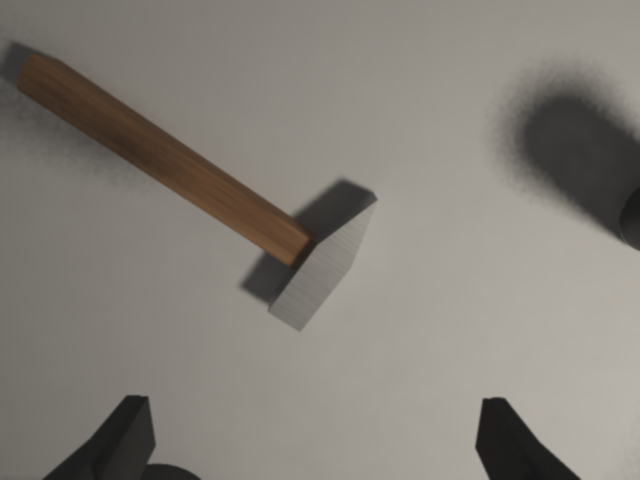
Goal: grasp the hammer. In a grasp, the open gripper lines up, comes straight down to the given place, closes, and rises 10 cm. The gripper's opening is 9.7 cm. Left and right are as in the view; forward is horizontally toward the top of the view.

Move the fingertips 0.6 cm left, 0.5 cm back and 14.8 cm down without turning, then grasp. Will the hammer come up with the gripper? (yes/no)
yes

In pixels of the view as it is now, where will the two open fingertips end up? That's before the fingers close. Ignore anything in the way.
(235, 259) and (383, 260)

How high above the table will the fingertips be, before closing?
1.6 cm
